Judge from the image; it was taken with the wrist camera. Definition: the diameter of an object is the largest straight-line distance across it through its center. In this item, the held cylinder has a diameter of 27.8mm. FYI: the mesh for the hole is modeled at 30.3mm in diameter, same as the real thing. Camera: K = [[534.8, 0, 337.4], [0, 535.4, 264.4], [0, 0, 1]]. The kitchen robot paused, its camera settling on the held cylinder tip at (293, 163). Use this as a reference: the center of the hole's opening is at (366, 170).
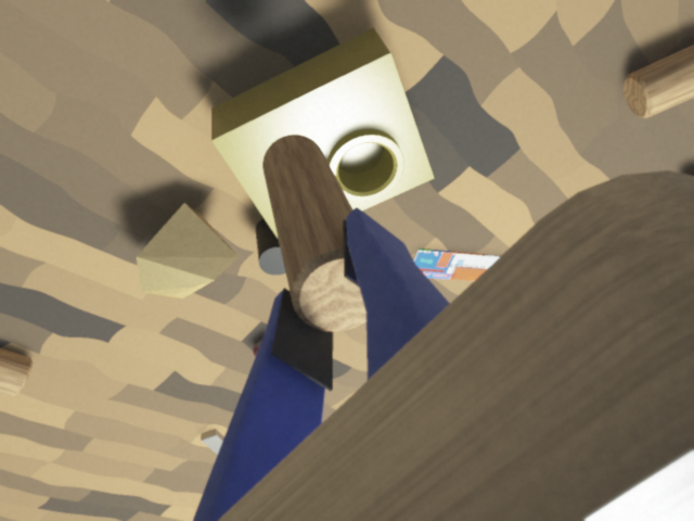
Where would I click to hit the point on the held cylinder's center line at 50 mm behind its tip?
(311, 211)

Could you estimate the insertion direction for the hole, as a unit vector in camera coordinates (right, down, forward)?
[-0.18, -0.66, 0.73]

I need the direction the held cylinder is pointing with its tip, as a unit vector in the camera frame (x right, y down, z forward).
[-0.20, -0.51, 0.84]

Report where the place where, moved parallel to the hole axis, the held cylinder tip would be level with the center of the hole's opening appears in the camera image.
(286, 130)

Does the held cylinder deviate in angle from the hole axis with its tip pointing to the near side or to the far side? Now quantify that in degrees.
far side, 10°

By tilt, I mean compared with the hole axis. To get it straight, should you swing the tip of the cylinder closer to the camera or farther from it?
closer

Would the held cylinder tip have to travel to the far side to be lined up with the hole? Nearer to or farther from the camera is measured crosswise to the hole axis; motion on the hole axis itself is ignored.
yes

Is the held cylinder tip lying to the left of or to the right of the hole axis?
left

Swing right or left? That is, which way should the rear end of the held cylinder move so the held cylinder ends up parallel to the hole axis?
left

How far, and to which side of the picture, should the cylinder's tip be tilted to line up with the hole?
4° to the right
